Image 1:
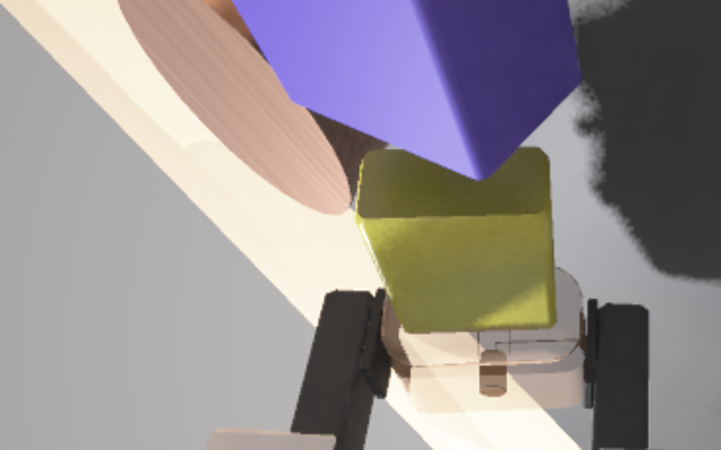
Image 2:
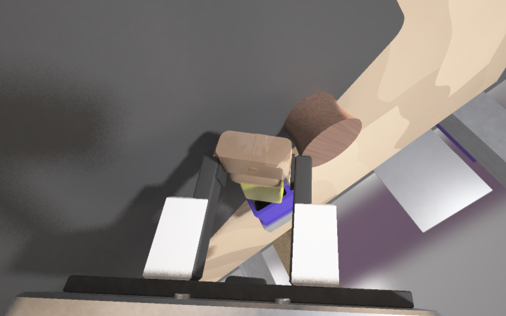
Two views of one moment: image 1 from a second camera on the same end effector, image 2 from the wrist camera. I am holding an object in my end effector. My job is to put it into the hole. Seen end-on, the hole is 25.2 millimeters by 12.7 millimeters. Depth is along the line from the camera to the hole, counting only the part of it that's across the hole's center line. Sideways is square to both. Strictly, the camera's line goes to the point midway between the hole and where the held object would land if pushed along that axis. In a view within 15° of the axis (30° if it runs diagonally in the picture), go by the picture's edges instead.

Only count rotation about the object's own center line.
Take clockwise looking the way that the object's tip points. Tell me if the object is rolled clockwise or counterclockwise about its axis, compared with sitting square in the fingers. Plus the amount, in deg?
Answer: 6 deg clockwise
